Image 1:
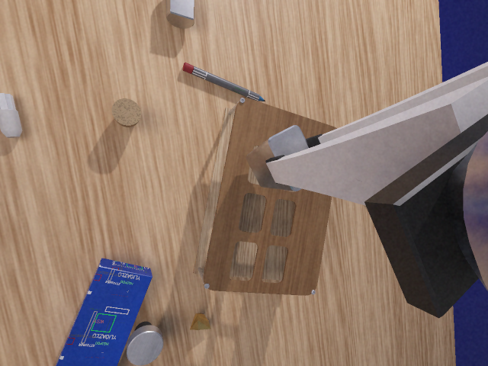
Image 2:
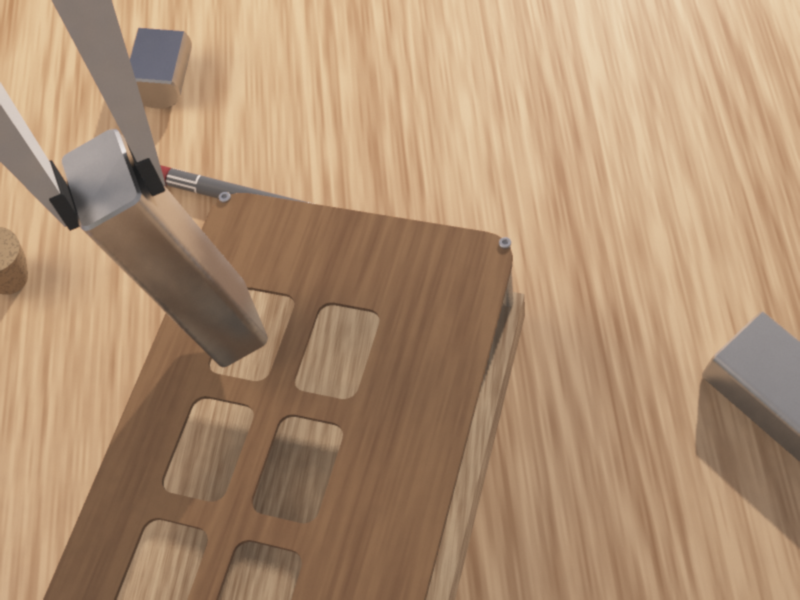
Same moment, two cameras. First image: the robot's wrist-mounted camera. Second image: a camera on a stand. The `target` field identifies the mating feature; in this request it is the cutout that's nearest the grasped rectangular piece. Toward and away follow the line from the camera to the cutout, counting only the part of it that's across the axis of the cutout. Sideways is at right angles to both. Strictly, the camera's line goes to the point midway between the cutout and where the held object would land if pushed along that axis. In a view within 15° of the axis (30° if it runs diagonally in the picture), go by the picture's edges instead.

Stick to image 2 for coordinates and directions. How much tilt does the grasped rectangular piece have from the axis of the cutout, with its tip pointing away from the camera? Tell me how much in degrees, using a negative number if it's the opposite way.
-5
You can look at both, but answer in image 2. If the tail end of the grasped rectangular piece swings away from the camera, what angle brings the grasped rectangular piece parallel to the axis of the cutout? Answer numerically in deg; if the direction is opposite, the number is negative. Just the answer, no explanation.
-5
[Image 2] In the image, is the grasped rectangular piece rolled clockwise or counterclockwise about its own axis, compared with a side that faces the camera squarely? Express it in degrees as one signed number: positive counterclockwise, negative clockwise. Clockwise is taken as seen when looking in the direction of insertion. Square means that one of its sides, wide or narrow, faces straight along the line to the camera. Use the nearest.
-16
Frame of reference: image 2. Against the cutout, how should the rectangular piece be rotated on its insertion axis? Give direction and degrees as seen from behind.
Clockwise 39°
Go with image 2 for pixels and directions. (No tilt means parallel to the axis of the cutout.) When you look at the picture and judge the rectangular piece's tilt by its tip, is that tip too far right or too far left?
The tip is too far right.
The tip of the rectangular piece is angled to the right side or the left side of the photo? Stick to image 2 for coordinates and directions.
It is angled to the right side.
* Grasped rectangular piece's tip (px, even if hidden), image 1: [262, 167]
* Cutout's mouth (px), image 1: [261, 165]
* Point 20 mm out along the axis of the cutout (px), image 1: [268, 164]
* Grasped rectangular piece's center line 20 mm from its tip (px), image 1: [266, 166]
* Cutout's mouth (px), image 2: [251, 332]
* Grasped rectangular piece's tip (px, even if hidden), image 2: [232, 322]
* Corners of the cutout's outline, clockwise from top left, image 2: [238, 285], [297, 295], [265, 383], [204, 370]
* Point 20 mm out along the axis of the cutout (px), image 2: [241, 311]
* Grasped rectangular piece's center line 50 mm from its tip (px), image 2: [179, 265]
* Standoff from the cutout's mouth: 14.3 mm
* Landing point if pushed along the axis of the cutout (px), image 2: [240, 338]
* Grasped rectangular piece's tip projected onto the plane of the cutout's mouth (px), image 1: [257, 168]
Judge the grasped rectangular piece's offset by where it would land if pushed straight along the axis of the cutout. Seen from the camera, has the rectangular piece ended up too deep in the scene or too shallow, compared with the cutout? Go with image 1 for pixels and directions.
Too shallow
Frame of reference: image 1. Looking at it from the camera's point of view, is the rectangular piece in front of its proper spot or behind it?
front
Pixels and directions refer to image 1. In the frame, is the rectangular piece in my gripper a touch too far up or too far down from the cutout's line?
down
